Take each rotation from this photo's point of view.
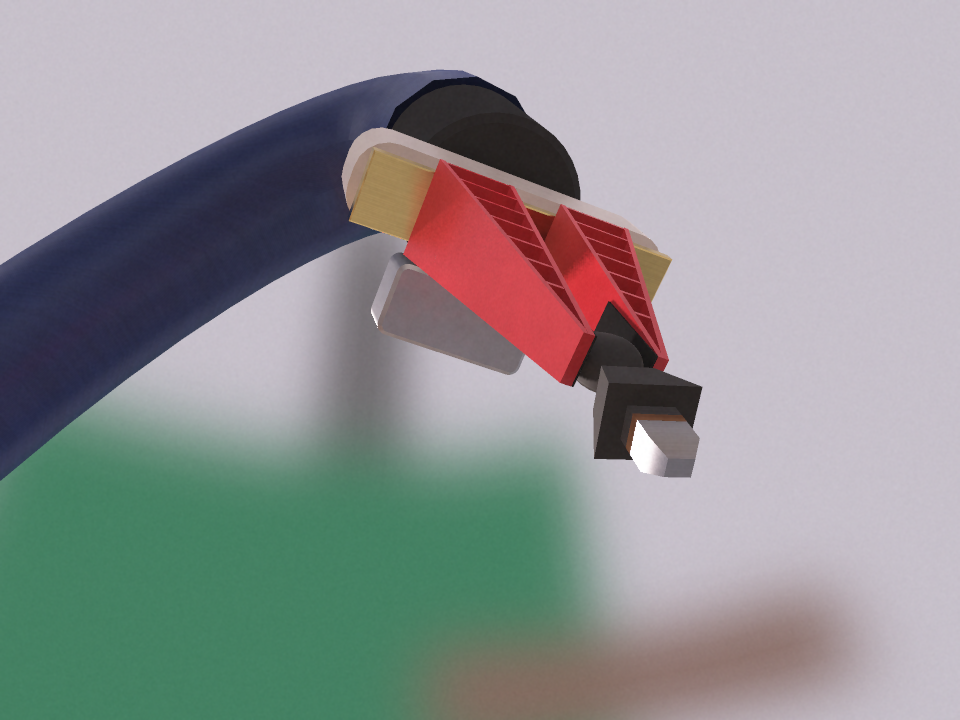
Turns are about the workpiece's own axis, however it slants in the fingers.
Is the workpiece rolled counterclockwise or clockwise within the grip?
Counterclockwise
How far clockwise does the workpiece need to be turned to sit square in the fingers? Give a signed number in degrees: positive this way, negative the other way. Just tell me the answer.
15
